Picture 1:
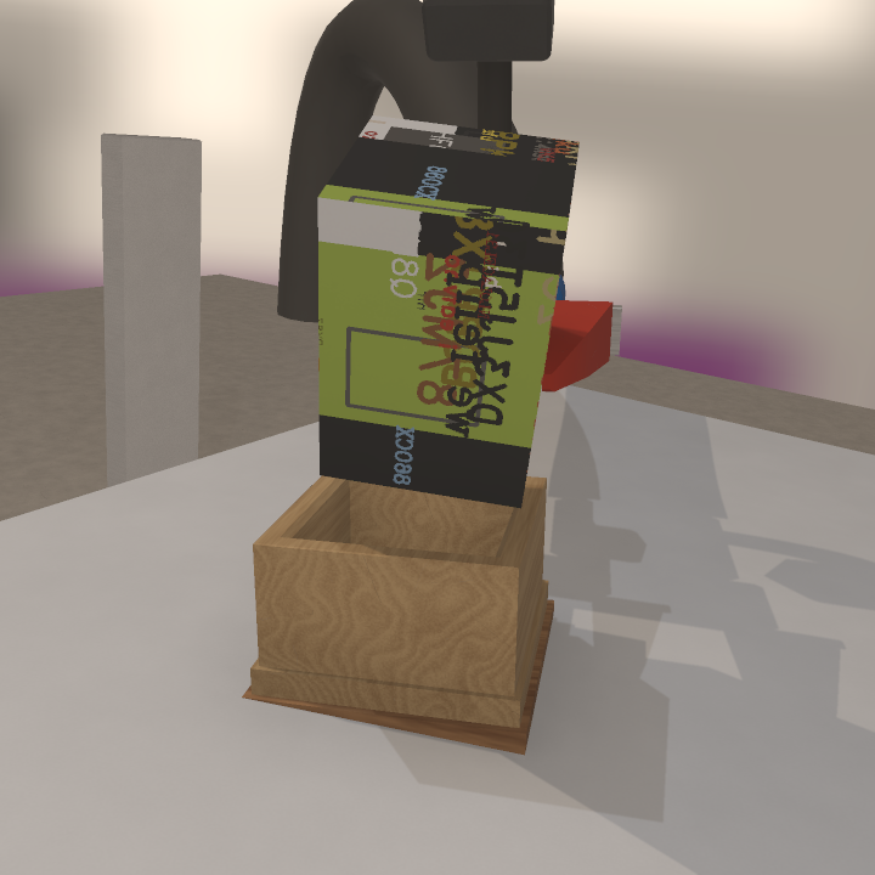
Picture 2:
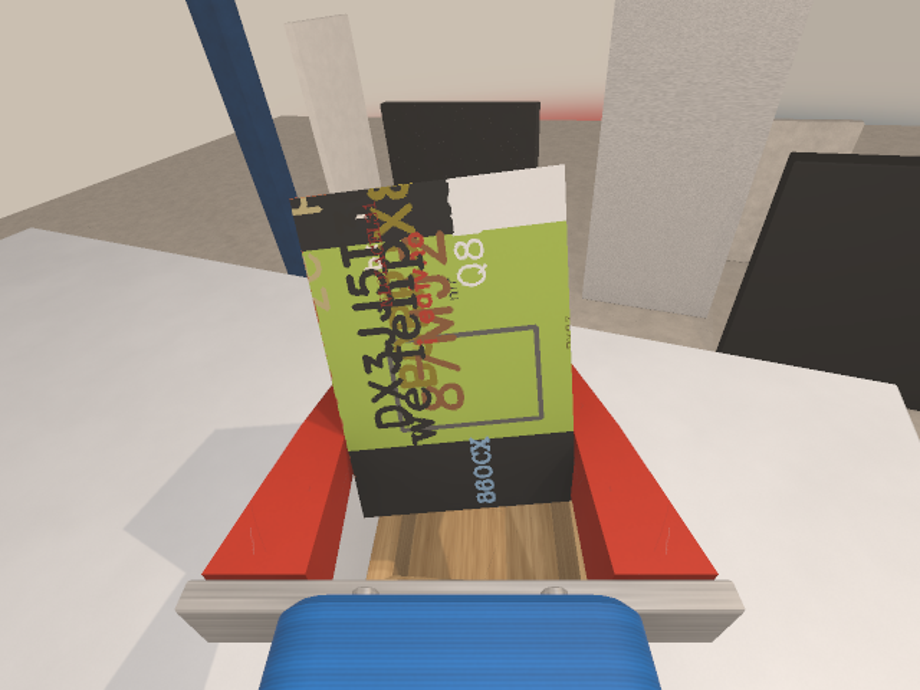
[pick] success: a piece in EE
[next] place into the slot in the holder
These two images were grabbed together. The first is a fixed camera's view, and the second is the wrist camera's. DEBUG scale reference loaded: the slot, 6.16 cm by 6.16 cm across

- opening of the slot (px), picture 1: [413, 507]
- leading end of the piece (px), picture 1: [436, 431]
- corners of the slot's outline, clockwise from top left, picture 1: [349, 470], [521, 483], [494, 554], [288, 535]
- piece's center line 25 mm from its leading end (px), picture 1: [442, 364]
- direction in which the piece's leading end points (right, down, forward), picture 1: [-0.07, 0.79, 0.61]
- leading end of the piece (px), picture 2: [468, 449]
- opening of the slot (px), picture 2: [487, 492]
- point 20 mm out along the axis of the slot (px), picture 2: [489, 460]
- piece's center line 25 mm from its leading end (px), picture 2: [460, 383]
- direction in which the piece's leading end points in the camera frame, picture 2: [0.12, 0.94, 0.33]
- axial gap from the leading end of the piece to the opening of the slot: 26 mm
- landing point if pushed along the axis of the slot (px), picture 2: [467, 492]
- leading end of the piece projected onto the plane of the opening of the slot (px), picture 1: [435, 509]

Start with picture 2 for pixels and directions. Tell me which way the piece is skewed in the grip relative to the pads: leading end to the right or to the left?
right

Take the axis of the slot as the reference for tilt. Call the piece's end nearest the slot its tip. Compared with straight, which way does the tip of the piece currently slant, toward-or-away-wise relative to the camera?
Toward the camera

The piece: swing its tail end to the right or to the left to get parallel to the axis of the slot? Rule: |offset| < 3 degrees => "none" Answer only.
right

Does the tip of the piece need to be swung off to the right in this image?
No.

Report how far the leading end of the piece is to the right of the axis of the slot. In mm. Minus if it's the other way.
-7

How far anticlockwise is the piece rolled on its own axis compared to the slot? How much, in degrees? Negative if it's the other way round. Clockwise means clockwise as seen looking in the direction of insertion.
3

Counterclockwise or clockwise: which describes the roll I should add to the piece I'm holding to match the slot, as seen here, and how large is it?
Clockwise, 3°.

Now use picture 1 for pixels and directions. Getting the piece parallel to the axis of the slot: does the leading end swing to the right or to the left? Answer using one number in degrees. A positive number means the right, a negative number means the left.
3

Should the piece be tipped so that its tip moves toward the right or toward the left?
Its tip should move toward the right.

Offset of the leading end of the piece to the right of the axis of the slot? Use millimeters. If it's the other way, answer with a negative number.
7
